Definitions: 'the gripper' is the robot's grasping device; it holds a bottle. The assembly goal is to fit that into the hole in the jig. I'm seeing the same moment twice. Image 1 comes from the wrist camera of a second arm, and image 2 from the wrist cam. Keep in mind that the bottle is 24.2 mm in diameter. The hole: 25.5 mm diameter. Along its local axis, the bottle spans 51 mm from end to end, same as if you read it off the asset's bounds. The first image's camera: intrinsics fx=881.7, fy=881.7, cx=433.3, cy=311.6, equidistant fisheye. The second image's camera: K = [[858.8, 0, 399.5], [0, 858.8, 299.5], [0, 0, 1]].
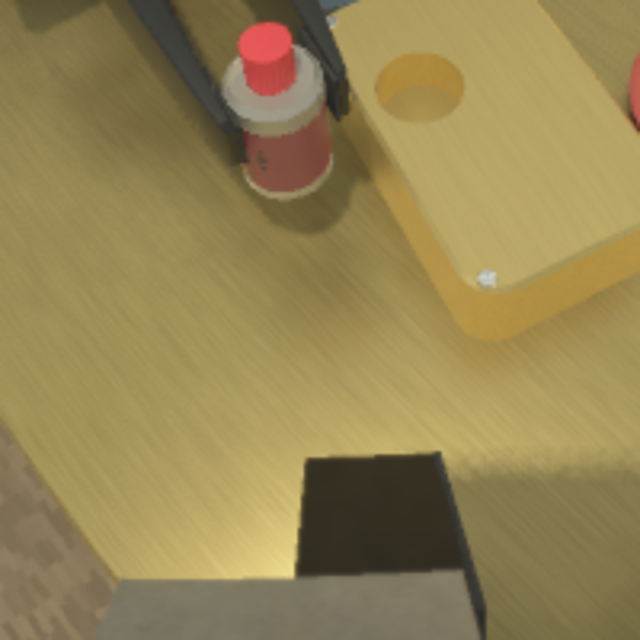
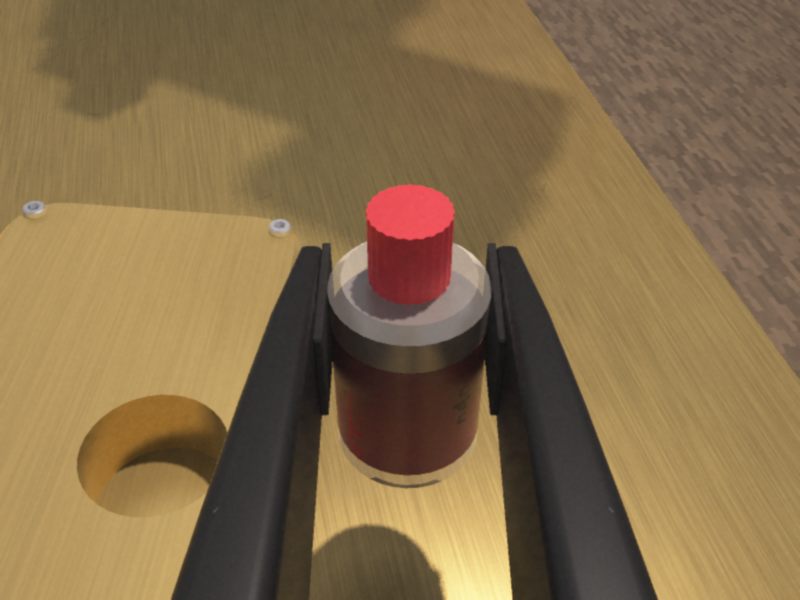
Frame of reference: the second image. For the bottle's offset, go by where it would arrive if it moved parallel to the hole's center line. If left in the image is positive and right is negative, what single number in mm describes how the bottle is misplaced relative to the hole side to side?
-43.9 mm
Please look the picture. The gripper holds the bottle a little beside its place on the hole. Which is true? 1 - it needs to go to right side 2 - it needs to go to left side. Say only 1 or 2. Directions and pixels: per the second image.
2
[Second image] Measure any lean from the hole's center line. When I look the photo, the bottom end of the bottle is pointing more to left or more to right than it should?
right
